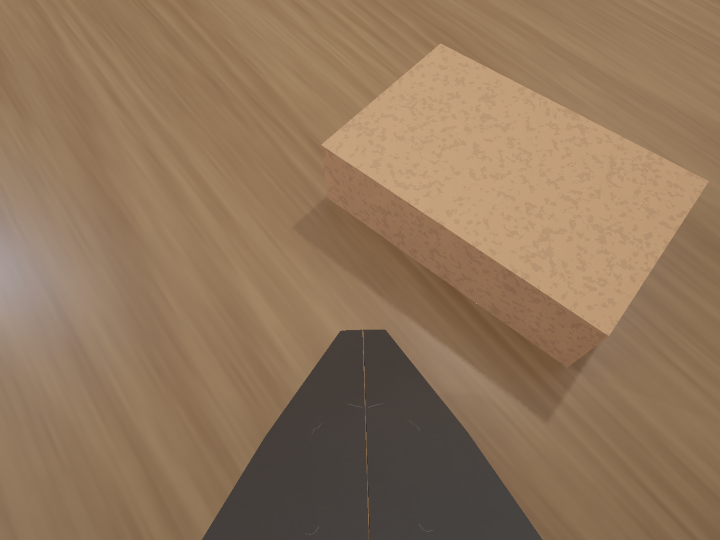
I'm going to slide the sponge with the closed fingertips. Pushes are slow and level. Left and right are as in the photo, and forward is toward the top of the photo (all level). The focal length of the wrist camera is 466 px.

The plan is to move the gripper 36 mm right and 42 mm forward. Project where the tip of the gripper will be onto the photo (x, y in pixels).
(468, 220)

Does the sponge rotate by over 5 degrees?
No

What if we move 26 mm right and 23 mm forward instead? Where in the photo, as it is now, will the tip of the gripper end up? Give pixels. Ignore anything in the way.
(442, 267)

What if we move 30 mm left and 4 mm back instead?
(262, 349)

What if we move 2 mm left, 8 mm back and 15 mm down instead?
(358, 376)
